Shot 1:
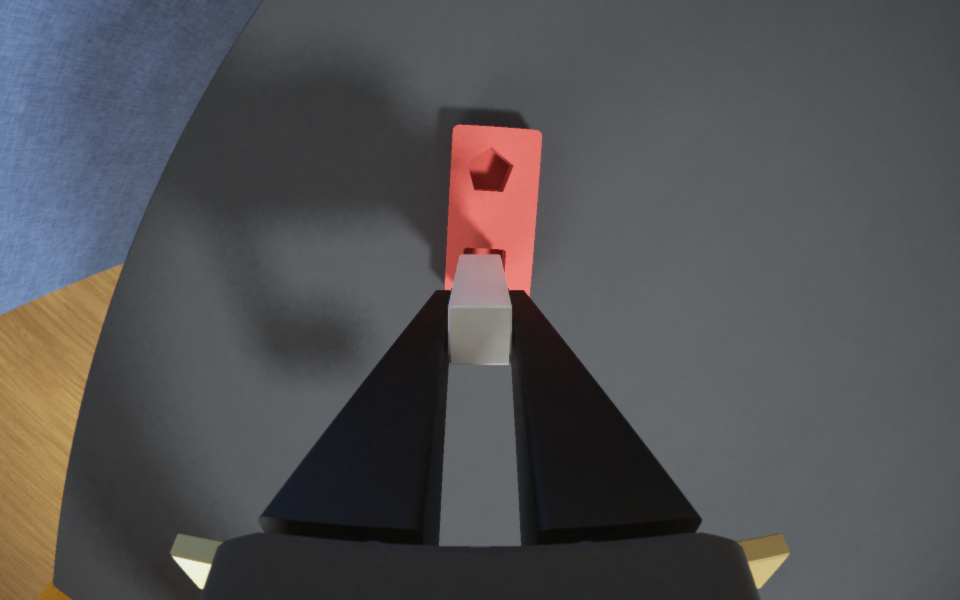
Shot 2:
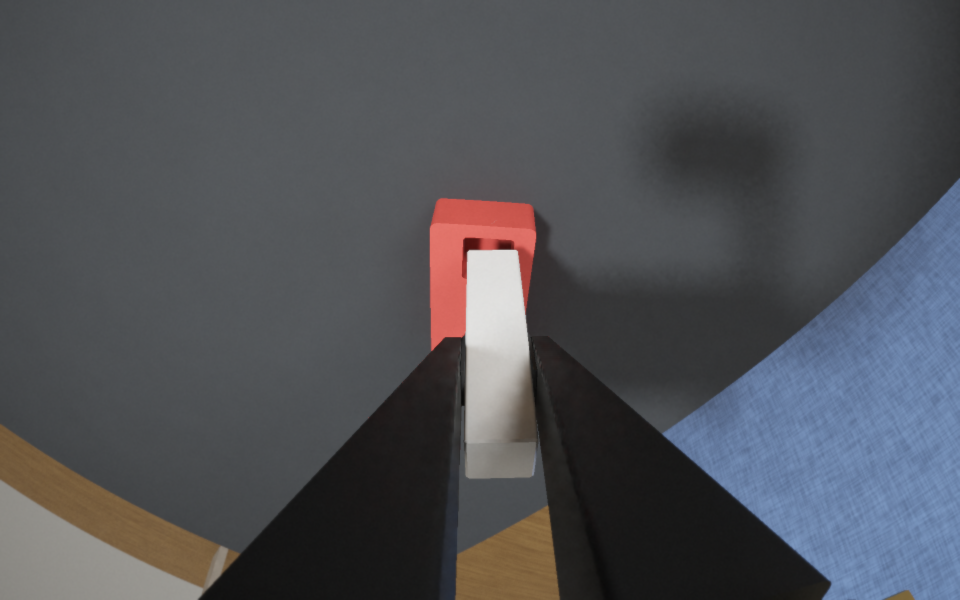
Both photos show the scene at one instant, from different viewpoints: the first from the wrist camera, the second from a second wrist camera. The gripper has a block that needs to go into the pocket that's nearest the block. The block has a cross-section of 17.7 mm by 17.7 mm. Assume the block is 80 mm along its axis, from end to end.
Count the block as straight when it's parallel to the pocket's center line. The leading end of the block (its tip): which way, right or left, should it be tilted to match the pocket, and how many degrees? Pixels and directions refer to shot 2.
Right, 3°
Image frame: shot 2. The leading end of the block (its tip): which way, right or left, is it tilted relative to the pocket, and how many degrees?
Left, 3°
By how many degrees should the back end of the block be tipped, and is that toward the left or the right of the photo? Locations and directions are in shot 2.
3°, toward the left.
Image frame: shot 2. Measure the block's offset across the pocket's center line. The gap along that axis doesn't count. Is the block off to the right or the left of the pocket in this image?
The right
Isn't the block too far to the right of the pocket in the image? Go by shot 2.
Yes
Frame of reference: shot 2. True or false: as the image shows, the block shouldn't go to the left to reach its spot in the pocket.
False
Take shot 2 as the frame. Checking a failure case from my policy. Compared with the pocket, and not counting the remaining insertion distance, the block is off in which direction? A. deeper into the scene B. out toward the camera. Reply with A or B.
B
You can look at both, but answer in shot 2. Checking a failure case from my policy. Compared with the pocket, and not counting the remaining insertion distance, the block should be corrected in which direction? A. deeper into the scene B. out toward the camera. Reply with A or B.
A
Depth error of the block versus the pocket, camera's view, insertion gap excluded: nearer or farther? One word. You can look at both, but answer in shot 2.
nearer
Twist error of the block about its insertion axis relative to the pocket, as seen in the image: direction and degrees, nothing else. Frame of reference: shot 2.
counterclockwise 3°
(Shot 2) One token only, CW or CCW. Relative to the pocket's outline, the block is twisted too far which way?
CCW
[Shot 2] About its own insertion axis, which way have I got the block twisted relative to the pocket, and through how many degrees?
Counterclockwise, through 3 degrees.
